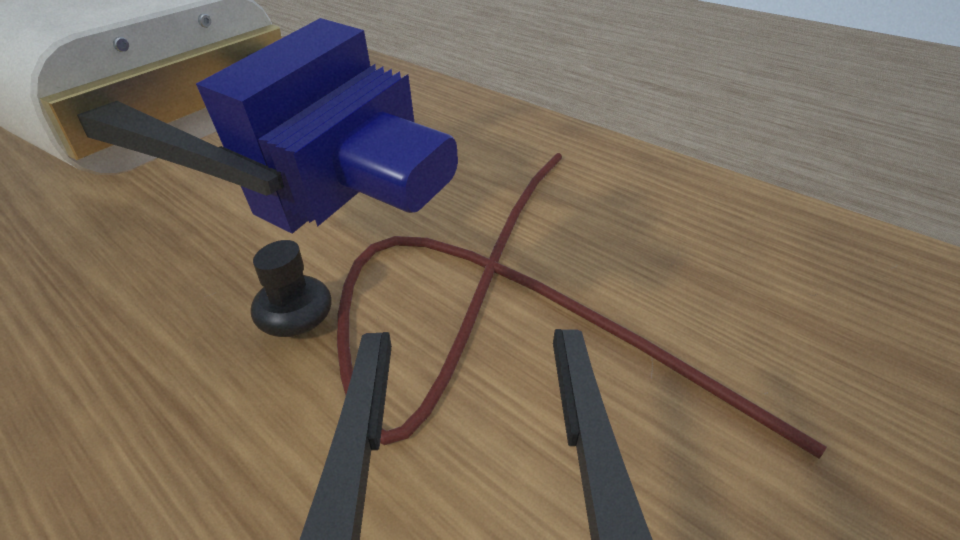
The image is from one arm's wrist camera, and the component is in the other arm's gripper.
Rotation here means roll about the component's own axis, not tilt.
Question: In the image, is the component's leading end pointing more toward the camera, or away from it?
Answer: Toward

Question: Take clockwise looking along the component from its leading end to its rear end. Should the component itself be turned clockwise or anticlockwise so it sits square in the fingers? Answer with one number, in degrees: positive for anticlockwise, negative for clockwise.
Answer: -7

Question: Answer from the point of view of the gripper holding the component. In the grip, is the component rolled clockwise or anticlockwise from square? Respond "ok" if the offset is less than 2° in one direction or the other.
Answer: Clockwise

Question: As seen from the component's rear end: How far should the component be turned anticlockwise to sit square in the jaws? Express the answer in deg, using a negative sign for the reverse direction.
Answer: 7
